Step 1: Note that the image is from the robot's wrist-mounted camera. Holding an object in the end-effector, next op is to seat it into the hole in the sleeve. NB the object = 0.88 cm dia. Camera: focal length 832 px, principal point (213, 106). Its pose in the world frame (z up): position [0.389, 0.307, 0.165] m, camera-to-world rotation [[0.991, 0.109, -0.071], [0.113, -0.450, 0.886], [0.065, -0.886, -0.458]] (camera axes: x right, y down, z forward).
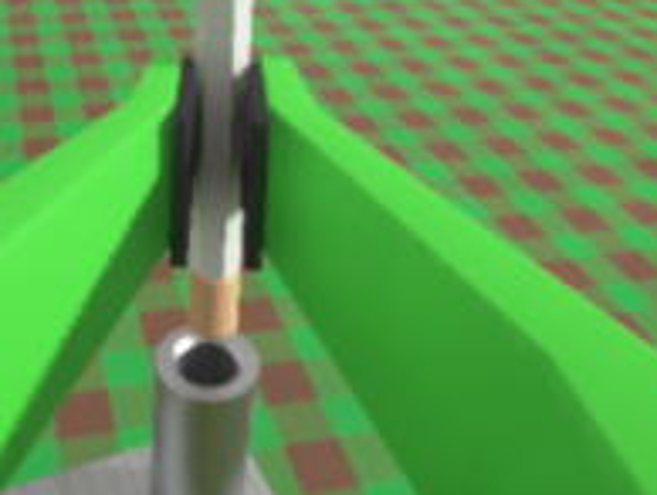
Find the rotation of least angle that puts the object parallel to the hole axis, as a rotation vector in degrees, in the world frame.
[8, 3, 0]
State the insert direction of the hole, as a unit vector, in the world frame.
[0.00, 0.00, -1.00]
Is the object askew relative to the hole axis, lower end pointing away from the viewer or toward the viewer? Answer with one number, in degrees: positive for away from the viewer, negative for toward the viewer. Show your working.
If it were straight, the object would be seen about 48° from end-on
It's seen about 56° from end-on
Its top leans 56 - 48 = 8° away from the viewer, so its lower end points toward the viewer
Answer: -8
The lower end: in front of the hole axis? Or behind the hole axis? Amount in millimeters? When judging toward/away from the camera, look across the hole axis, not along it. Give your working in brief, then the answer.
Lower end at (211, 328), hole at (207, 360)
Gap along the axis ≈ 10.3 mm
Pushed straight in, it lands at (208, 371)
Its miss has a component of 10.9 px toward the viewer
Scale that way ≈ 3.97 px/mm
Offset = 10.9 / 3.97 = 2.7 mm
Answer: in front, 2.7 mm
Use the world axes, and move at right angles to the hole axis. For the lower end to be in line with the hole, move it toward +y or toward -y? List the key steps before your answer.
Move to the right ≈ -0.3 mm, along [1.00, 0.06, 0.00]
Move away from the viewer ≈ 2.7 mm, along [-0.06, 1.00, 0.00]
y: -0.3 × 0.06 + 2.7 × 1.0 = 2.7 mm
Answer: +y
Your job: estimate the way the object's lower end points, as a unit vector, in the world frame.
[0.05, -0.14, -0.99]
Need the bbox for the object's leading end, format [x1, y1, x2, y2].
[192, 317, 230, 339]
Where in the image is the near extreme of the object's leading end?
(210, 339)
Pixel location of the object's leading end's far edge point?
(212, 318)
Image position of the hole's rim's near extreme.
(205, 383)
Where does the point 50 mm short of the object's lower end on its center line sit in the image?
(221, 57)
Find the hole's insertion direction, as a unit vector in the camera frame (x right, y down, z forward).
[-0.07, 0.89, 0.46]
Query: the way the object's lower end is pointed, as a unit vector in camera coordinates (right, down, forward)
[-0.03, 0.95, 0.32]
